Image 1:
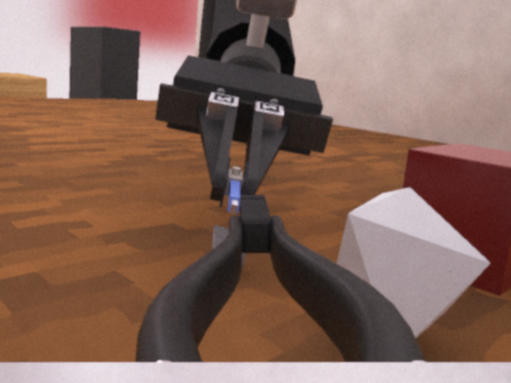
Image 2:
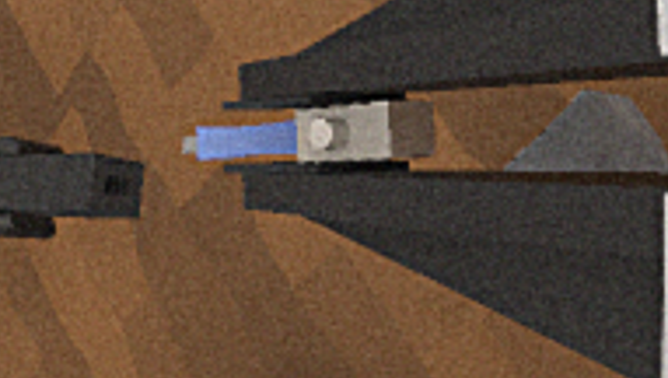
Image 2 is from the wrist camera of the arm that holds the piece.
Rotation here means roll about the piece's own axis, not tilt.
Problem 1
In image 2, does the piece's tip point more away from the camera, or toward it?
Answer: Away
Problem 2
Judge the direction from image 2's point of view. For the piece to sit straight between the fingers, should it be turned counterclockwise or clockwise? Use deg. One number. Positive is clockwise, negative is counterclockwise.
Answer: 0.2
